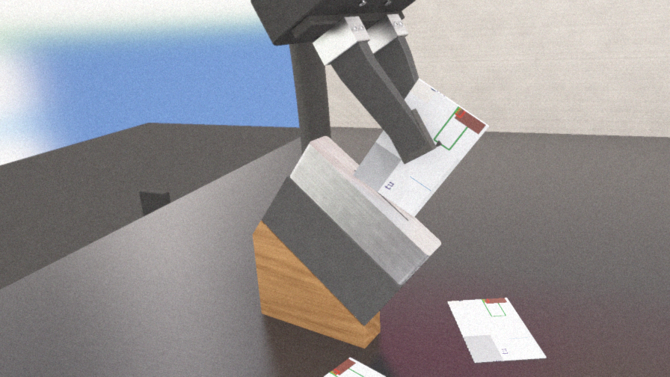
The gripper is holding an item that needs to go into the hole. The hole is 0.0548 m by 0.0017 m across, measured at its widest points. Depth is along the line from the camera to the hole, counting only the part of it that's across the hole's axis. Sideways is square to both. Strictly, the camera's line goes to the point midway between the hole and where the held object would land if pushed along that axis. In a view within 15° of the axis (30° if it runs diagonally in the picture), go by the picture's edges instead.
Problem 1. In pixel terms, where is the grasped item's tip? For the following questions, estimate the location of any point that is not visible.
(383, 195)
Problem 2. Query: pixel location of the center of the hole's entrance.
(380, 195)
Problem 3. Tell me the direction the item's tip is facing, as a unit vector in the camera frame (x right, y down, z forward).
[-0.47, 0.70, 0.53]
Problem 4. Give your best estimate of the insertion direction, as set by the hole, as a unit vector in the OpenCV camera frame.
[-0.46, 0.68, 0.57]
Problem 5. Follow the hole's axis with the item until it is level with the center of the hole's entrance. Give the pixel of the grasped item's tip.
(382, 197)
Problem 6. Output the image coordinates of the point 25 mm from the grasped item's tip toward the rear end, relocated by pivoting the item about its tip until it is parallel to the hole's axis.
(401, 172)
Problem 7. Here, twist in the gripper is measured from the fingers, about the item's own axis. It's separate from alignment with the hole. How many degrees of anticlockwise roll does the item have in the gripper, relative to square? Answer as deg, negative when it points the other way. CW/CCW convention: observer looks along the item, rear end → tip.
16
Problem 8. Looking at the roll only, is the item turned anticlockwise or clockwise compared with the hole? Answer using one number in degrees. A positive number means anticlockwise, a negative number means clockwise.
16
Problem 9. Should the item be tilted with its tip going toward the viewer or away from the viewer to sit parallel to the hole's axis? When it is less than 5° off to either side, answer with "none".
none
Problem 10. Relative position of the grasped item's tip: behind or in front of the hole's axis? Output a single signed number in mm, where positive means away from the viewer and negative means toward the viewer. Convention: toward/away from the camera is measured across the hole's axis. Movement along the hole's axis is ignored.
-2
